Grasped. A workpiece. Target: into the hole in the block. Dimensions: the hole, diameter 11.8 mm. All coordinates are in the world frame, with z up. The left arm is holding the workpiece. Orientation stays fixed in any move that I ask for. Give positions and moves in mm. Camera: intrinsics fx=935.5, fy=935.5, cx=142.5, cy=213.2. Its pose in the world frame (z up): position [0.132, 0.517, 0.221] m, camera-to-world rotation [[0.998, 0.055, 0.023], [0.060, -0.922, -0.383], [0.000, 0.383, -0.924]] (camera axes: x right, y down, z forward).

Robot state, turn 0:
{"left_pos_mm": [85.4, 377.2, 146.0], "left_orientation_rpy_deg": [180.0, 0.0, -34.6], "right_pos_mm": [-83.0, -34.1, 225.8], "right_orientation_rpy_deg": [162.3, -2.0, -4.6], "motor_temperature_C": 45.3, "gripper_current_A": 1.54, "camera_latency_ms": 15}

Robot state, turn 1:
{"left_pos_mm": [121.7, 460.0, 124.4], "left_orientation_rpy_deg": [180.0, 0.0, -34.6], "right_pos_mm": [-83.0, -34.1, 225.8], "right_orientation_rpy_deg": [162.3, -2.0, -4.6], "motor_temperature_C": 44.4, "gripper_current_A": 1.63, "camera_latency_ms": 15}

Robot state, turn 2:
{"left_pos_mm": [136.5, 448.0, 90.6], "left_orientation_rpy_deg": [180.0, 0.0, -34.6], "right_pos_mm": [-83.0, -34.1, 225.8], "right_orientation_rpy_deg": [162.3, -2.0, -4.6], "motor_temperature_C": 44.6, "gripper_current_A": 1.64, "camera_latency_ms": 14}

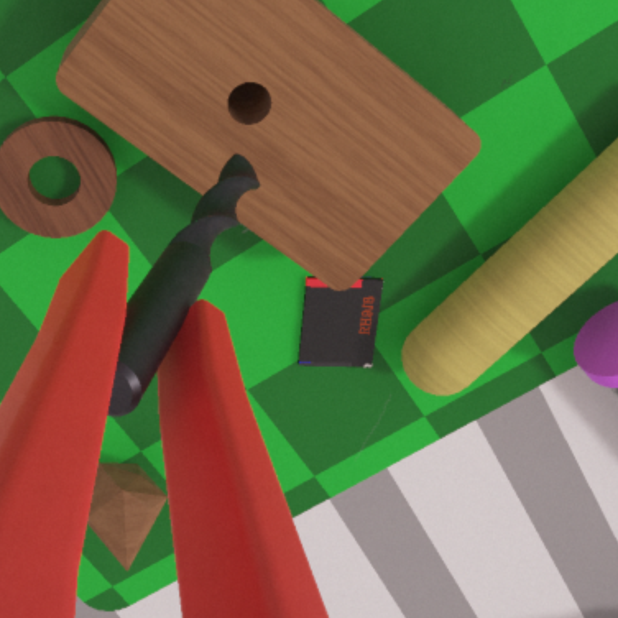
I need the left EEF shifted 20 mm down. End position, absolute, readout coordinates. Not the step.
[136.5, 448.0, 70.6]
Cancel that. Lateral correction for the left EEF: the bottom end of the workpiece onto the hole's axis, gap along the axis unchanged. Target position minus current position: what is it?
[5.3, 3.3, 0.0]
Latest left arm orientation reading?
[180.0, 0.0, -34.6]
